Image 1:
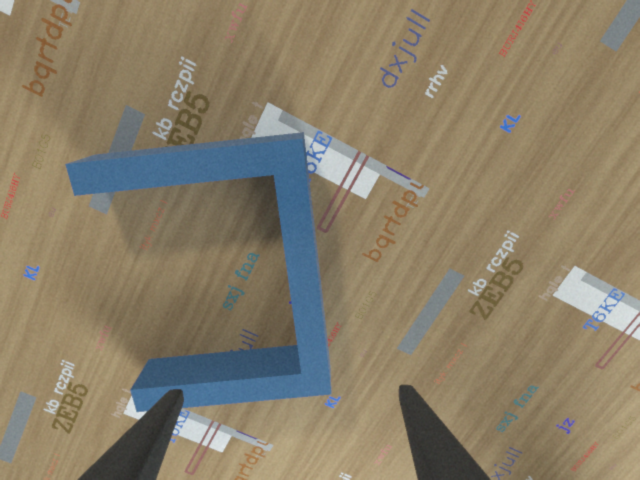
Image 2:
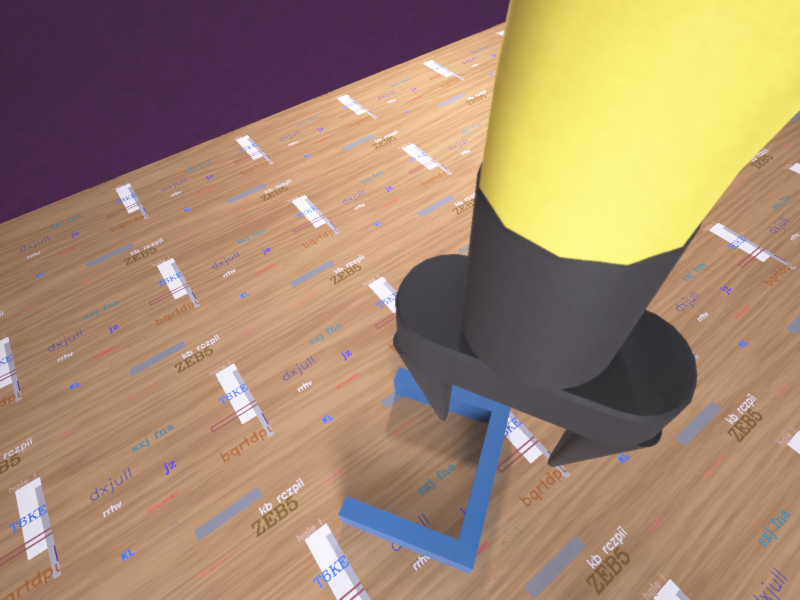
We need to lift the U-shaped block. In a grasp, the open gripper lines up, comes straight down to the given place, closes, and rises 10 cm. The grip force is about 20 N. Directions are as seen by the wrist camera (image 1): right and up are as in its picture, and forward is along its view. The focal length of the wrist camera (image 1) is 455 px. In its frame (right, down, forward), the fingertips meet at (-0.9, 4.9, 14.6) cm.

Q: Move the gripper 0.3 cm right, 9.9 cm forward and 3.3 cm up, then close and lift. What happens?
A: It's held firmly, and lifts cleanly.

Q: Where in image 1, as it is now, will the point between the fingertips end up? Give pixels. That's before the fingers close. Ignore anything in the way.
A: (307, 271)

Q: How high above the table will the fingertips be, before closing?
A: 0.8 cm

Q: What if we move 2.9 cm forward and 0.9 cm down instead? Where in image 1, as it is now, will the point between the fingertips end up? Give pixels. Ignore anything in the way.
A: (296, 391)

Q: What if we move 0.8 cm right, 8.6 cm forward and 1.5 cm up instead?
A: (318, 307)
